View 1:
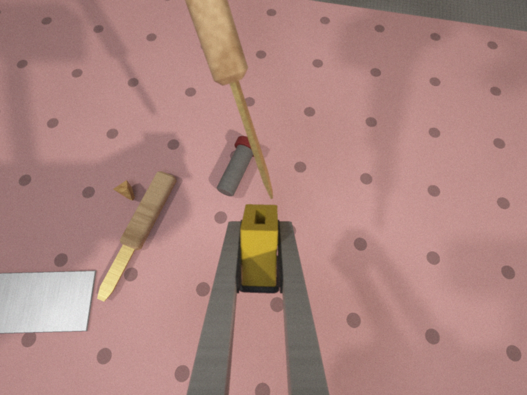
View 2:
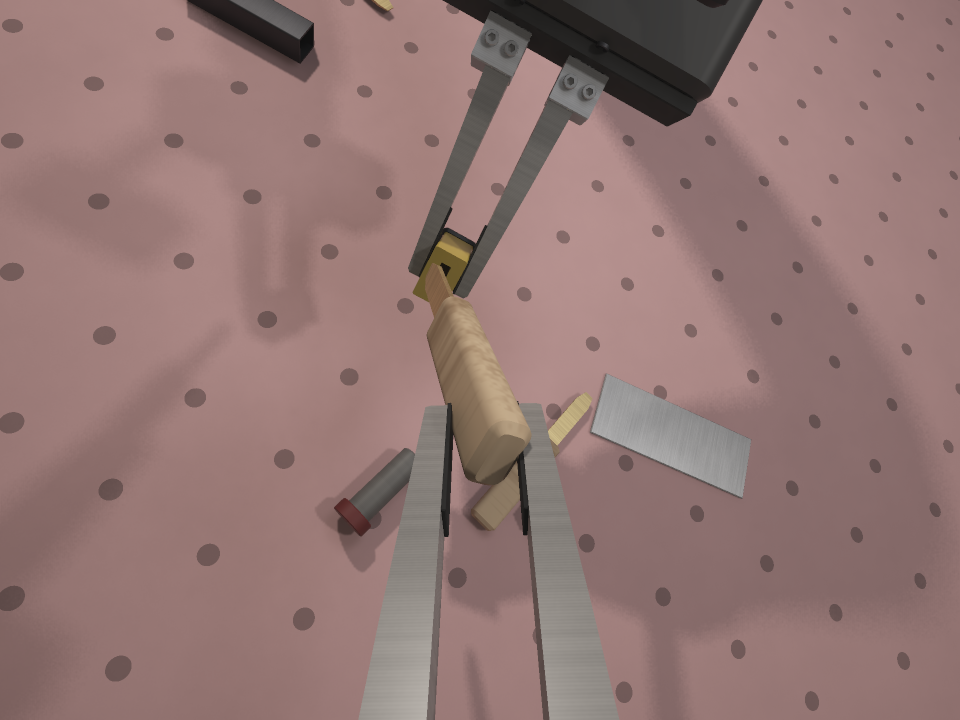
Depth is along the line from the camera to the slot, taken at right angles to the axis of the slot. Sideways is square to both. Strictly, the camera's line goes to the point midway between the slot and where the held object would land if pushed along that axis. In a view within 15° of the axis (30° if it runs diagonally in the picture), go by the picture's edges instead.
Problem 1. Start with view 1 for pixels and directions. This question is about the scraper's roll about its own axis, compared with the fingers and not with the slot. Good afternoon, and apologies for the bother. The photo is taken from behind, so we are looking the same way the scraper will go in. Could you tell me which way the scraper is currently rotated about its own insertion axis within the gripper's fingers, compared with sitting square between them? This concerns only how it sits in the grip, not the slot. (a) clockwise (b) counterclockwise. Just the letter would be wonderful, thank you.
a

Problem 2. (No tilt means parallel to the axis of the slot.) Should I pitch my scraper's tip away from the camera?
No.

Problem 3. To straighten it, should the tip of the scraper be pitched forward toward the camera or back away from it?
The tip should be pitched forward toward the camera.

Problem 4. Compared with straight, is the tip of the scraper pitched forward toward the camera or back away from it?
The tip is pitched back away from the camera.

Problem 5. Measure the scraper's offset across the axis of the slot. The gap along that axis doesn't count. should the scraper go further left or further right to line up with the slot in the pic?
further left

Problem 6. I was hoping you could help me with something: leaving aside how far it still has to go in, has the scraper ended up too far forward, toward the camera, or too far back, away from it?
forward

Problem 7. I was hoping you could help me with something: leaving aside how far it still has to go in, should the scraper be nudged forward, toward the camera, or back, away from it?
back

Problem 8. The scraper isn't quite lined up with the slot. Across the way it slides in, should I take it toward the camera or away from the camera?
away

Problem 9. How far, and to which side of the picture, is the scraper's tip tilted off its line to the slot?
18° to the right

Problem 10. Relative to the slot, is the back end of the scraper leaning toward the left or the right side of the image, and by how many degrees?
Toward the left side, 18 degrees

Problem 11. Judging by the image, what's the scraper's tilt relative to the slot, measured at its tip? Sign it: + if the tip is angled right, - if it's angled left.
18°
